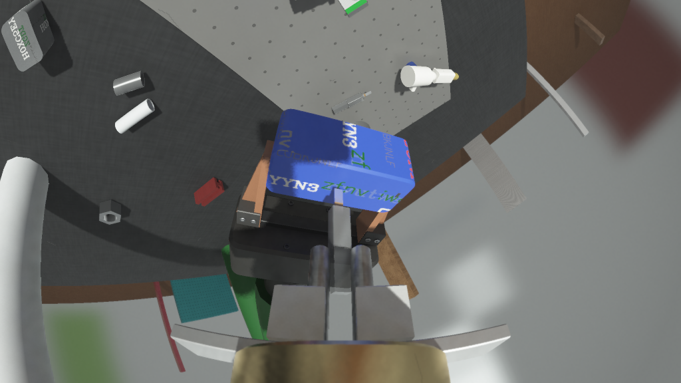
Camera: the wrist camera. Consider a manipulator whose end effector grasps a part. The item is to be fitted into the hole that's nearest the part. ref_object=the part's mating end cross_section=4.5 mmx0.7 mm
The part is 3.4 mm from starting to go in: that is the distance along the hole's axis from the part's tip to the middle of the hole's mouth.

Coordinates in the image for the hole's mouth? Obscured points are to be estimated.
(343, 189)
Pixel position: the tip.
(338, 189)
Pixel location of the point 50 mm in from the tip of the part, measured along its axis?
(340, 284)
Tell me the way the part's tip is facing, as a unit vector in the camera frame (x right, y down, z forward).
[-0.03, -0.83, 0.56]
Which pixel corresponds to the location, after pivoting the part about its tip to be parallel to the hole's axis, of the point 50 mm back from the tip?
(336, 284)
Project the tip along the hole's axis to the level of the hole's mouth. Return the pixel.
(338, 183)
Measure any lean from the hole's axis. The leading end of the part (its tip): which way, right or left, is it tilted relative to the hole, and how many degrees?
Left, 2.2°
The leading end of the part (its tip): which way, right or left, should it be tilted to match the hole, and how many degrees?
Right, 2.2°
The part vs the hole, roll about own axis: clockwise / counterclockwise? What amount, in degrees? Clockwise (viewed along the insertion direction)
Unclear from this view: somewhere between 28.0° clockwise and 24.0° counterclockwise. I'd look again from closer, or from another side.
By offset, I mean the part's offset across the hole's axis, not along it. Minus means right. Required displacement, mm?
-3 mm
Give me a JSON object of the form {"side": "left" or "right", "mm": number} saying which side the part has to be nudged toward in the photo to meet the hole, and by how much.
{"side": "right", "mm": 3}
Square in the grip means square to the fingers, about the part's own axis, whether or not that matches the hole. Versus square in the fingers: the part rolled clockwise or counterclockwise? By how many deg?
Unclear from this view: somewhere between 66.0° clockwise and 14.0° clockwise. A closer look or another angle would help.
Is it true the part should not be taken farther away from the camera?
No
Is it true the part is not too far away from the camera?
Yes
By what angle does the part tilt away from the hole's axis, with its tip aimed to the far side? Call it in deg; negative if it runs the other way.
1.1
